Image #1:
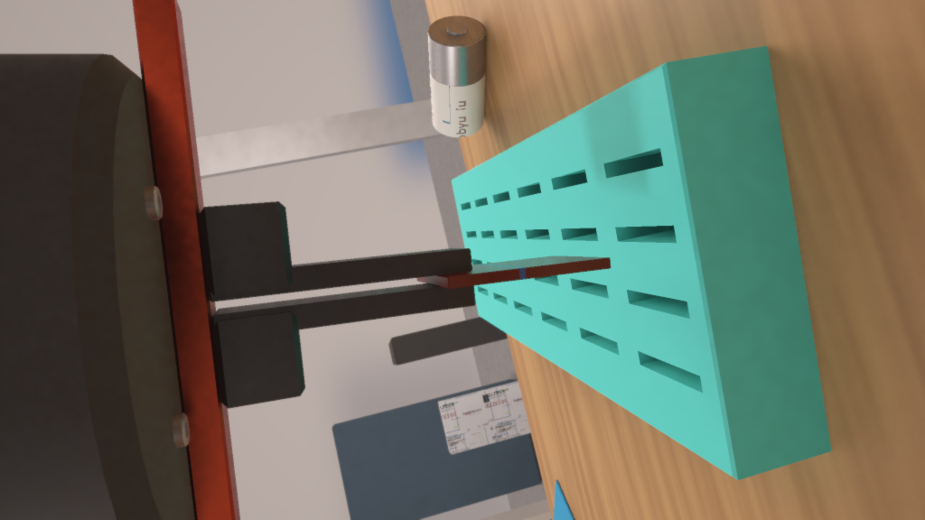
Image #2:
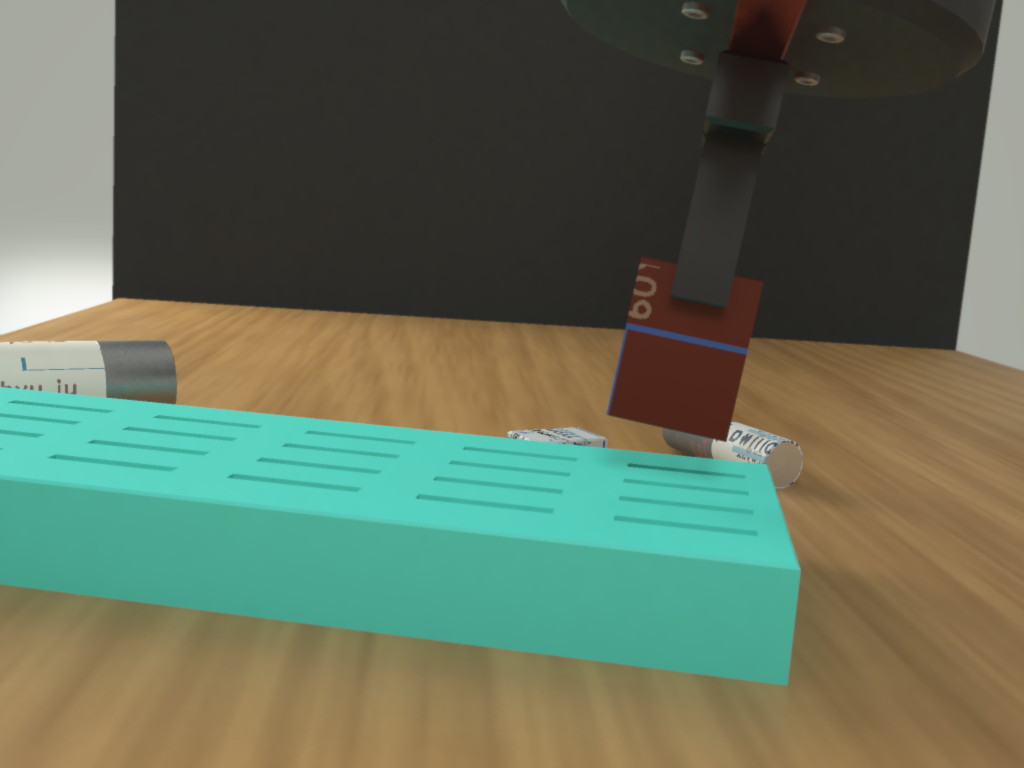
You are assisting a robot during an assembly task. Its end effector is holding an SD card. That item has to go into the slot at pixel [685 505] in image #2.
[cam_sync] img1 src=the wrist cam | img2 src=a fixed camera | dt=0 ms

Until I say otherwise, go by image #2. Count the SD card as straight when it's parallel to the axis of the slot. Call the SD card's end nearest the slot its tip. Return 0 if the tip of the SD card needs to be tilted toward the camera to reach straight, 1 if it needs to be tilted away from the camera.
1
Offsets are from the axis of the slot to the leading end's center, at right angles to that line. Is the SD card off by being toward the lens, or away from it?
Away from the lens, 11 mm.
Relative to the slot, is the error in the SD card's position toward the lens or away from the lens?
Away from the lens
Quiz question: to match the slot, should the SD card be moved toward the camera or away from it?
Toward it
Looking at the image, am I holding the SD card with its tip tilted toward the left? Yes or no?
Yes
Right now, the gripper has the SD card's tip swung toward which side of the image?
Left
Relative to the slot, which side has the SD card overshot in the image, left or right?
Left
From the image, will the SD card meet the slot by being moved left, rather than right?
No
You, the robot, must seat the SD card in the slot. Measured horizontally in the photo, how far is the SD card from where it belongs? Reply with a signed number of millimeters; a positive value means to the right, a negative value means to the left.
-5 mm
